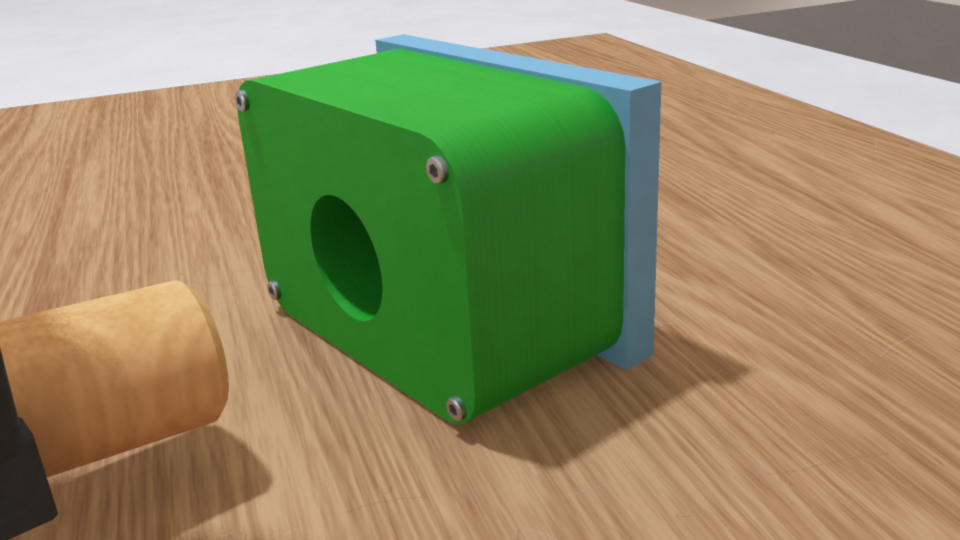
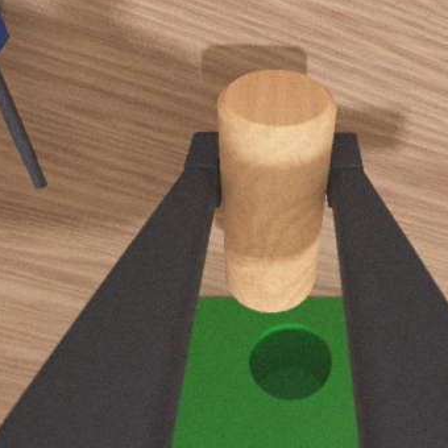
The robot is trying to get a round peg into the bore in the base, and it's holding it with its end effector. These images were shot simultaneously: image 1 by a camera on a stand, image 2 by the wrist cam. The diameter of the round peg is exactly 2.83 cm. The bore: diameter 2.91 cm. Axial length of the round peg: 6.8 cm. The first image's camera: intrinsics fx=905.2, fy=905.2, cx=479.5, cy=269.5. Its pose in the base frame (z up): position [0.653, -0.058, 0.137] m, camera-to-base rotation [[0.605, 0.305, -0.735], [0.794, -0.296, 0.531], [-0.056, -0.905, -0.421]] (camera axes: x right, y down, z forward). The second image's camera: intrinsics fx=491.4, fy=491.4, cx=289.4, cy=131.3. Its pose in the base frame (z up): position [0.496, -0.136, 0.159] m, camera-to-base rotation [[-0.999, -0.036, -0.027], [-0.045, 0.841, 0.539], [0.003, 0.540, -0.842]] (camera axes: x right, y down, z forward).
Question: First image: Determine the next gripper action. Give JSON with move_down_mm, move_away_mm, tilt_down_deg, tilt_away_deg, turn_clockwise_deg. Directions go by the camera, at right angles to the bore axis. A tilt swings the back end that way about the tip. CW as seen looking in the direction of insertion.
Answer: {"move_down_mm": -7.4, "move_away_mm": 3.5, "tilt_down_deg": 5, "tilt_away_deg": 0, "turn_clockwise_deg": 0}
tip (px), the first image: [203, 348]
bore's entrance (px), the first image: [344, 258]
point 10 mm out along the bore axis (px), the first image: [304, 272]
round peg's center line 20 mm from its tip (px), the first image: [96, 379]
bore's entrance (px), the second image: [290, 359]
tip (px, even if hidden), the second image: [270, 276]
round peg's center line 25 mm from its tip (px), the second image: [272, 222]
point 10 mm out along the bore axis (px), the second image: [290, 341]
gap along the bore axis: 37 mm
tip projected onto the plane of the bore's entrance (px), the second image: [272, 346]
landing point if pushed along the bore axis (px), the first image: [363, 288]
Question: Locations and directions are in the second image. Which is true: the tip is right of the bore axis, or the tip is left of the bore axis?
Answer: left
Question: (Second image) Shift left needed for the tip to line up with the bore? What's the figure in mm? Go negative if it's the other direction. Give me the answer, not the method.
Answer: -6
